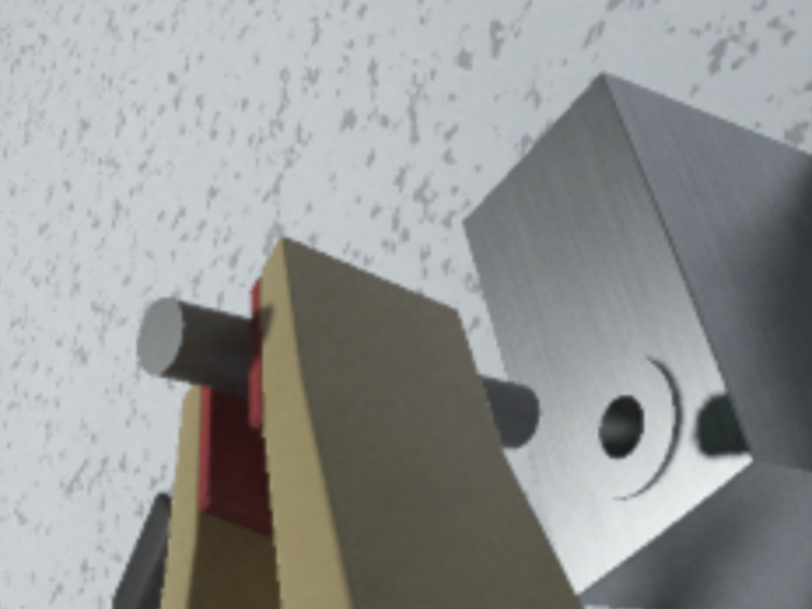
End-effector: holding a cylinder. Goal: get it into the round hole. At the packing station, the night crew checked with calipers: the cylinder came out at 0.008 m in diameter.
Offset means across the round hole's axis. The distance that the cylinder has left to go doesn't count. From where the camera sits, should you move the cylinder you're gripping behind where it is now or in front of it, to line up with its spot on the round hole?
Behind
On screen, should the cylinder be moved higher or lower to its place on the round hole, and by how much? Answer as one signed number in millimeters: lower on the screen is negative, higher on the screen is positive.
+2 mm
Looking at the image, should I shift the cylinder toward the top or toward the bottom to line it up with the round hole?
Shift it toward the top of the image.
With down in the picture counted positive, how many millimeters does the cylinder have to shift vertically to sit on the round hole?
-2 mm
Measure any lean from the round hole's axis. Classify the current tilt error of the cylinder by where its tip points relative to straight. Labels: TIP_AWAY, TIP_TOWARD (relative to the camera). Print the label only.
TIP_AWAY
